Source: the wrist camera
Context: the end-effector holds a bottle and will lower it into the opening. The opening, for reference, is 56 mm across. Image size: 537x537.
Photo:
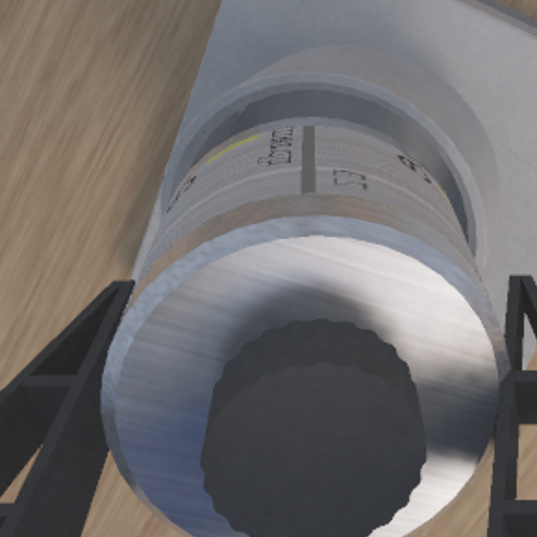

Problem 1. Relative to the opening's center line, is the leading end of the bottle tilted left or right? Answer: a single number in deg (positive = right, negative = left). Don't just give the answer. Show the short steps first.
Leading end at x=315, y=254
50 mm back along its center line: x=316, y=393
If it were straight, that would be at x=212, y=397
The difference has a component of 99.2 px right
At about 7.39 px/mm, that's 99.2 / 7.39 = 13.4 mm
Its back end leans asin(13.4 / 50) = 16° that way, so its leading end points left
So: -16

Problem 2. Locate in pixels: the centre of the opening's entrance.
x=323, y=233

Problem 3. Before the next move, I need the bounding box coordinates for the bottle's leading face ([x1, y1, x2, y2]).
[172, 125, 448, 372]

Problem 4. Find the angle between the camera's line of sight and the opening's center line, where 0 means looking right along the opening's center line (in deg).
26

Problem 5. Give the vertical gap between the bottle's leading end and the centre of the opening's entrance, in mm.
12.0

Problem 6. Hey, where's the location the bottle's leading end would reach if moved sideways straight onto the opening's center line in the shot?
x=305, y=257

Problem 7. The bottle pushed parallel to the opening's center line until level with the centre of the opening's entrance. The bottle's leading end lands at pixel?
x=332, y=231
